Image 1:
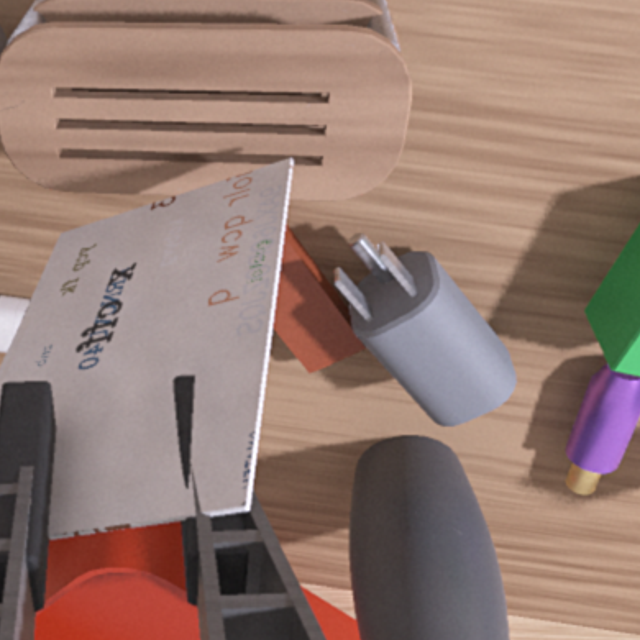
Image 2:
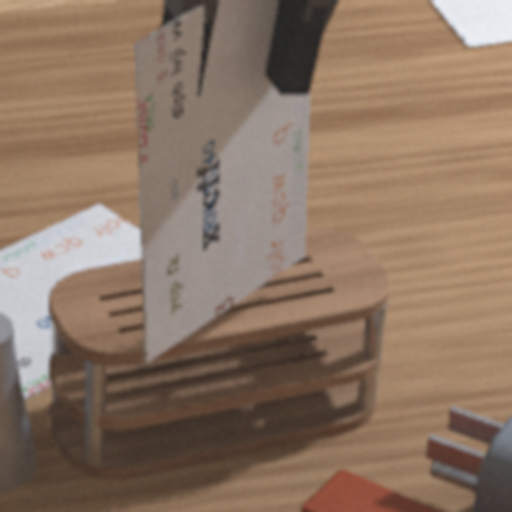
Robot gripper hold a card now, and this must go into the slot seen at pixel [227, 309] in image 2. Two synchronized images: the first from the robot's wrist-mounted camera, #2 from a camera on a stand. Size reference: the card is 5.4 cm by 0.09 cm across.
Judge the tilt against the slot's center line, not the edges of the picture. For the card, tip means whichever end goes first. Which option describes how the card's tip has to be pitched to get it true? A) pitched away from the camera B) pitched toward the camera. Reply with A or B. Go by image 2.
B
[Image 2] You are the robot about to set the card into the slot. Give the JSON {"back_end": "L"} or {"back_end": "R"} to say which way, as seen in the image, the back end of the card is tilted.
{"back_end": "L"}
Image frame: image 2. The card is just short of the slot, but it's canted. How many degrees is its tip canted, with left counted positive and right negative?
-2.6°
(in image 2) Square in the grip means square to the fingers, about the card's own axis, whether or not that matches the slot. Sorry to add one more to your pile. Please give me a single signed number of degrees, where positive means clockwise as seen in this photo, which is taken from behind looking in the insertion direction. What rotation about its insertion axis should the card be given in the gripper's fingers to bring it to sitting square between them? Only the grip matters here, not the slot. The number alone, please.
25.4
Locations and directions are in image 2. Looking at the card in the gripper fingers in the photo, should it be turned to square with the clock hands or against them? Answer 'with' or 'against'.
with
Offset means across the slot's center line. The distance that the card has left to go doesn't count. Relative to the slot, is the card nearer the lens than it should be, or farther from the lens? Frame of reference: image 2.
Nearer
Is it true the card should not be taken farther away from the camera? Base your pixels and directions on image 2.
No
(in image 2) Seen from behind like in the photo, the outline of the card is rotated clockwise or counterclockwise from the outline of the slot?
counterclockwise
